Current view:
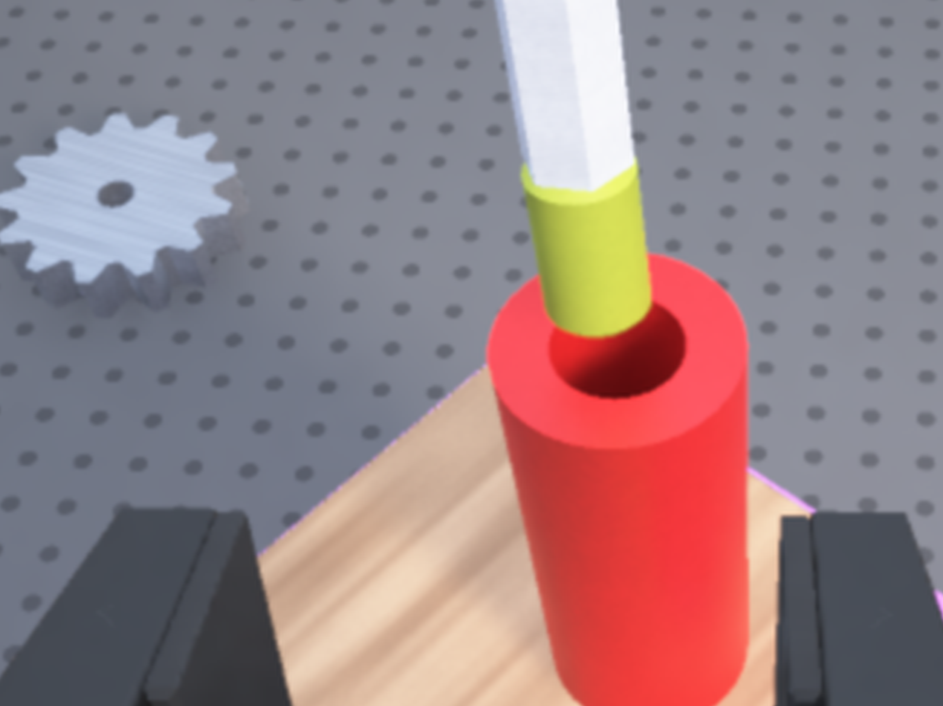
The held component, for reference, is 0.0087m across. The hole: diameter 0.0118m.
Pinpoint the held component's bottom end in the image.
(599, 310)

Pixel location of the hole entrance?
(617, 346)

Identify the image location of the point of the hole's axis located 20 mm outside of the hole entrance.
(597, 161)

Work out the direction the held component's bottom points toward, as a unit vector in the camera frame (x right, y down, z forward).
[0.04, 0.62, 0.78]

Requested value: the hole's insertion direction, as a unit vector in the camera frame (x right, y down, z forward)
[0.00, 0.51, 0.86]

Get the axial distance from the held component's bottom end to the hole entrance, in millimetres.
4.6

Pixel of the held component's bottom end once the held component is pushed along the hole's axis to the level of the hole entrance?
(603, 348)

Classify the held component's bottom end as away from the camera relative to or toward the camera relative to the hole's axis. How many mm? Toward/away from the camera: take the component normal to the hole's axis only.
0.1 mm toward

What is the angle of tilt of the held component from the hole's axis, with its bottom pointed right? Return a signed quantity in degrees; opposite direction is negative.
1

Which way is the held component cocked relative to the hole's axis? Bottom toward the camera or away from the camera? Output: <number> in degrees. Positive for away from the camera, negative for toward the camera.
-8

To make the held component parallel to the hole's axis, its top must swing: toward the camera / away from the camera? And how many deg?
8 degrees toward

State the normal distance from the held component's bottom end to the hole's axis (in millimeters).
1.2
